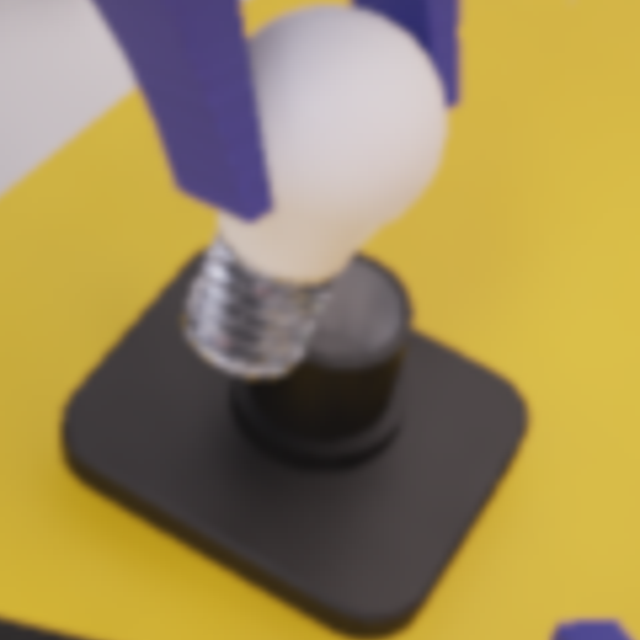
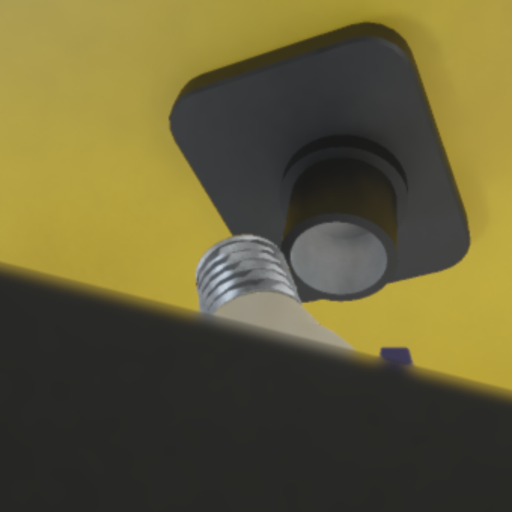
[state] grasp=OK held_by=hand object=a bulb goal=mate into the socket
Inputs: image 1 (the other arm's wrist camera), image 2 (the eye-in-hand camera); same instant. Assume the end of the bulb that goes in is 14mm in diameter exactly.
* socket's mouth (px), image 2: (338, 259)
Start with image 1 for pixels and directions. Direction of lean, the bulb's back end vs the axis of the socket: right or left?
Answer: right
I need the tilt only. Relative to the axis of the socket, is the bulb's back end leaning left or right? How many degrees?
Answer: 10.2 degrees right
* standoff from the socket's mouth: 3.5 mm
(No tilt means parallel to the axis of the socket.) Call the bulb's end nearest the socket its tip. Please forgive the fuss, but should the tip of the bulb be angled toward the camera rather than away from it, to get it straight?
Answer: No
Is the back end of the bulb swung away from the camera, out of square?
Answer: Yes
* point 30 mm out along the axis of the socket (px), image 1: (378, 123)
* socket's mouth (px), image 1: (338, 305)
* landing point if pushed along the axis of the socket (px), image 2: (244, 254)
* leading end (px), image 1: (240, 339)
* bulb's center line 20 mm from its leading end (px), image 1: (299, 194)
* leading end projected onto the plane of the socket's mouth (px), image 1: (237, 357)
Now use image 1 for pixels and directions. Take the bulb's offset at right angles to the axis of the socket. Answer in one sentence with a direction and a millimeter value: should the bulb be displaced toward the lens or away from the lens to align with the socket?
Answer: It should be displaced 10.5 mm away from the lens.
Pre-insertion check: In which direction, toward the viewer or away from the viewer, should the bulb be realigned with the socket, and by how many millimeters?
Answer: Away from the viewer, 10.5 mm
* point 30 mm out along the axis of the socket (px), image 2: (324, 427)
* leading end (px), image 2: (240, 269)
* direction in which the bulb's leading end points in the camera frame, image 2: [-0.30, -0.52, 0.80]
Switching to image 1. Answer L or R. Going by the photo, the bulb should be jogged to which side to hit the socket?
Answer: R
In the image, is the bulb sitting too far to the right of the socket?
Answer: No
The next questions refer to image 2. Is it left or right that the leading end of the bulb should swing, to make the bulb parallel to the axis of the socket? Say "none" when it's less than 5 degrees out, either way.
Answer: right
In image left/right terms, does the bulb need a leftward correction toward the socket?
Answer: No
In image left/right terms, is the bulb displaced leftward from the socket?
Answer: Yes
